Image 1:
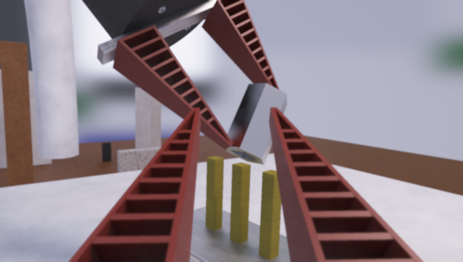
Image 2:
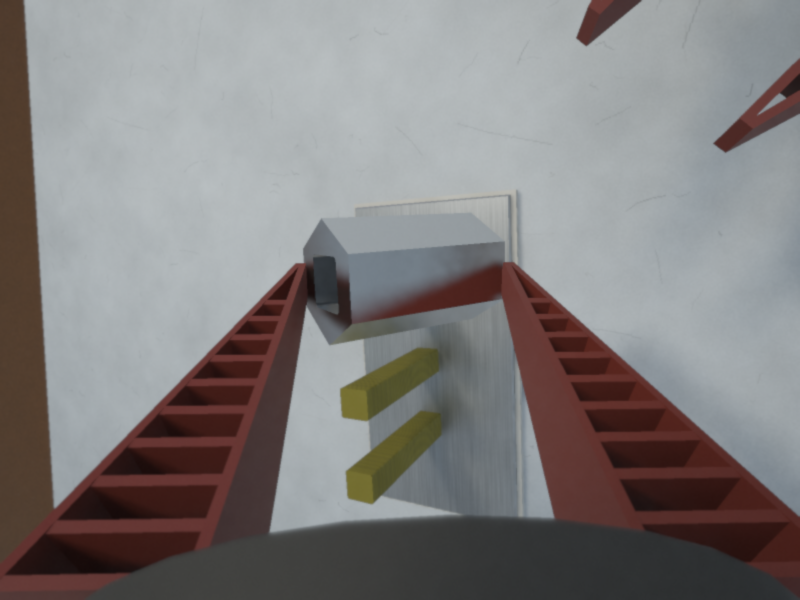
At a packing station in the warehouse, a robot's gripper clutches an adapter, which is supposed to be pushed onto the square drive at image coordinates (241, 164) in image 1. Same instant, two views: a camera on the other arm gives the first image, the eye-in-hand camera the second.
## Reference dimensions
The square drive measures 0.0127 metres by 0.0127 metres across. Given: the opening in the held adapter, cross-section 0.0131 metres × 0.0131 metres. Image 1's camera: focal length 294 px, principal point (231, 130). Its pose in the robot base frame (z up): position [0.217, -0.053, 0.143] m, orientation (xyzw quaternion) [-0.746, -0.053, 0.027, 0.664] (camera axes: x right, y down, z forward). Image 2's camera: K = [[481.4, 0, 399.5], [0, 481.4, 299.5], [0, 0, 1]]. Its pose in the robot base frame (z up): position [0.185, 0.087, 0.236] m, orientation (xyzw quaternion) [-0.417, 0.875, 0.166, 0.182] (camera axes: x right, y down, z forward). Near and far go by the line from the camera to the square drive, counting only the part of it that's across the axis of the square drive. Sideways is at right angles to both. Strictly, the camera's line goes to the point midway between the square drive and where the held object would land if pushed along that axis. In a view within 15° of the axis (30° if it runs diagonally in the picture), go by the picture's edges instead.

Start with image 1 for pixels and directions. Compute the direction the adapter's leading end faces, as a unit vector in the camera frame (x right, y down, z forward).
[-0.38, 0.89, -0.27]
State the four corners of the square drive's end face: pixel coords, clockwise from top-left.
(231, 164), (241, 162), (251, 164), (241, 166)
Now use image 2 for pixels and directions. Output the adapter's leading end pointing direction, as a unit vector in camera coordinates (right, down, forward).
[0.85, -0.12, 0.52]
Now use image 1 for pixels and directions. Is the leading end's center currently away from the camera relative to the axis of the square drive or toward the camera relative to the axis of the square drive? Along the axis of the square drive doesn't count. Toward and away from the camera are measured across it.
toward
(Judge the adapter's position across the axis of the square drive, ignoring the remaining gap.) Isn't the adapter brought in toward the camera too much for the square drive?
Yes
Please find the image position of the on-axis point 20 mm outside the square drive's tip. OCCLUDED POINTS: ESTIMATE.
(242, 142)
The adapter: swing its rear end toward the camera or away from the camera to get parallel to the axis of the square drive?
toward
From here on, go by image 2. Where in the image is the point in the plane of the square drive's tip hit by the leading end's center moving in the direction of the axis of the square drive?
(497, 260)
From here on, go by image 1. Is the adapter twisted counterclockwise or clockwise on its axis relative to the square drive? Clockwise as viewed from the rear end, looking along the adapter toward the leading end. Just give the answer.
clockwise
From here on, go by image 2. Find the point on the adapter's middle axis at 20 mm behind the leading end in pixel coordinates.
(413, 273)
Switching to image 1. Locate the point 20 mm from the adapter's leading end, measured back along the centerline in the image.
(255, 127)
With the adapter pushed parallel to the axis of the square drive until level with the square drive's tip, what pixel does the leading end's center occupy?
(242, 194)
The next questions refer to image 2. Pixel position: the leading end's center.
(472, 266)
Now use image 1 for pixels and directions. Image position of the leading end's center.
(243, 155)
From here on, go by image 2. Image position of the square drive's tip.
(353, 404)
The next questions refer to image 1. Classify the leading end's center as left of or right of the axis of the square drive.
right
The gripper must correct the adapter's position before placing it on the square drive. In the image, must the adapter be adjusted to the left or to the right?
To the left
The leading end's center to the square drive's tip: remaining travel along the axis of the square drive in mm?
25.4 mm
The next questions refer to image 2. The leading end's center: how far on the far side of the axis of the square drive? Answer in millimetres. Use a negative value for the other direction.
-79.2
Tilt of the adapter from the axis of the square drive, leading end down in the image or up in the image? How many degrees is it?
13° down
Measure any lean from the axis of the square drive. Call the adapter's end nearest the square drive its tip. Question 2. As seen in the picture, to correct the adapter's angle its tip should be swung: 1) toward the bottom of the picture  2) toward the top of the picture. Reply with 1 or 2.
2
